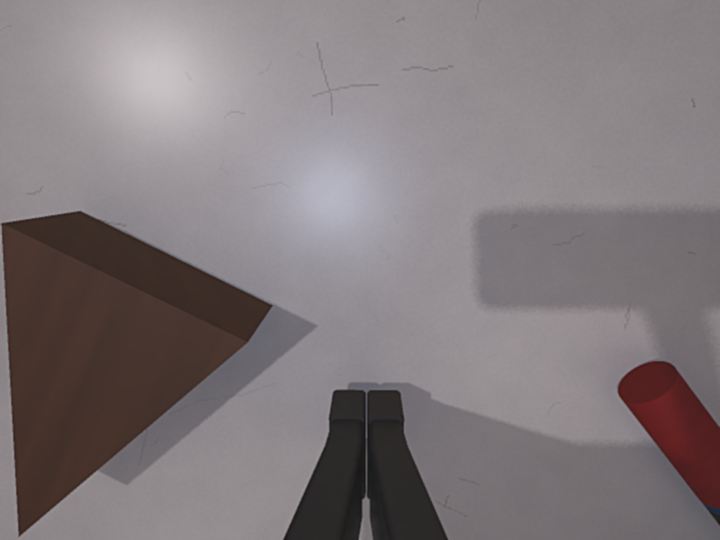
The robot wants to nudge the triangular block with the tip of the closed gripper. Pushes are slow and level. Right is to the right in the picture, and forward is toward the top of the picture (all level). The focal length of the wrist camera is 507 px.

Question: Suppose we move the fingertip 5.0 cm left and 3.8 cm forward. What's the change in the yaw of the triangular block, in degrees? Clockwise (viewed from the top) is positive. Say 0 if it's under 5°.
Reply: -43

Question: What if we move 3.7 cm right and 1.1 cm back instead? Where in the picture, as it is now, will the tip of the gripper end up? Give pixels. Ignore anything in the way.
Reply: [495, 465]
